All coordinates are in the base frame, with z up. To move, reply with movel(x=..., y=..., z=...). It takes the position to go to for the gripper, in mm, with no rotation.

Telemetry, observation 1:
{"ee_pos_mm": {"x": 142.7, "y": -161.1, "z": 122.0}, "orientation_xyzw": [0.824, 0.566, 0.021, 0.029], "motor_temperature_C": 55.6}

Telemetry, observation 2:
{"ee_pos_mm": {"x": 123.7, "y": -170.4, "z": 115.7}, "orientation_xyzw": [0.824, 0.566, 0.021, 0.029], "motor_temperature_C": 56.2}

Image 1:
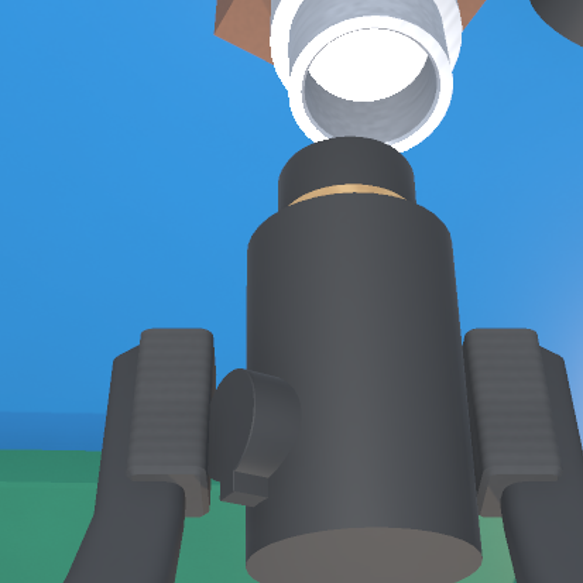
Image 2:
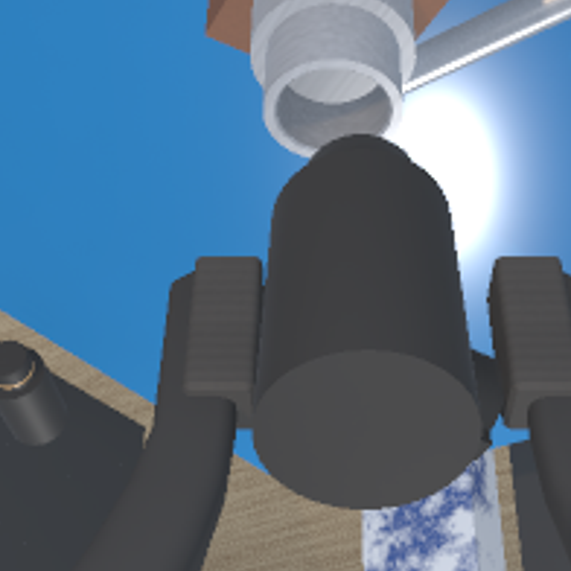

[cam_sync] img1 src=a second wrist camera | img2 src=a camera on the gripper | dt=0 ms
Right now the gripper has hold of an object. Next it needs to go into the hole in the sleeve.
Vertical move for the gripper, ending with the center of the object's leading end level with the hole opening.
movel(x=123.7, y=-170.4, z=102.9)

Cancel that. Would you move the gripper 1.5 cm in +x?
movel(x=138.7, y=-170.4, z=115.7)
